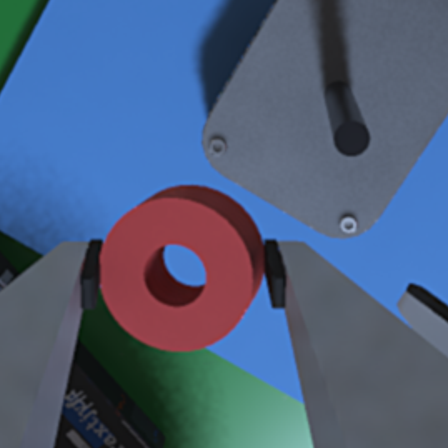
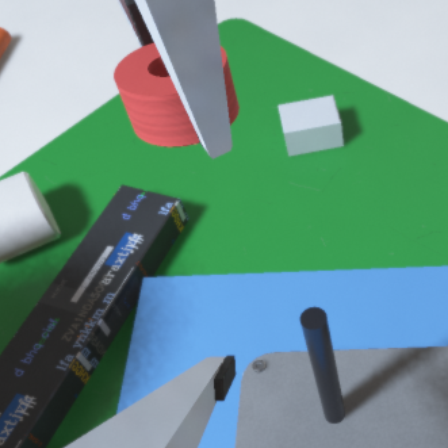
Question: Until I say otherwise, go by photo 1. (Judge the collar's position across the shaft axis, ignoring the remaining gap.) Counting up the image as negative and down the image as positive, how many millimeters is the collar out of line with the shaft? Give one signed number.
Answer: +7.9 mm
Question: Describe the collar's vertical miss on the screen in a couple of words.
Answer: Too far down
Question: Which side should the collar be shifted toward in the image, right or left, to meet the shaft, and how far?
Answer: Right, 23.9 mm
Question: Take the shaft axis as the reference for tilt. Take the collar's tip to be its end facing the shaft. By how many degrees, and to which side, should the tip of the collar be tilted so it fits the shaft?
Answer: 8° to the left
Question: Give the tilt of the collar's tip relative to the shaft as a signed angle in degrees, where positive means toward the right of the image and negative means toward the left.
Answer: +8°
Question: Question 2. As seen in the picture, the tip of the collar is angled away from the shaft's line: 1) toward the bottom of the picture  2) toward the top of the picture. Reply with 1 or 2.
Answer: 1
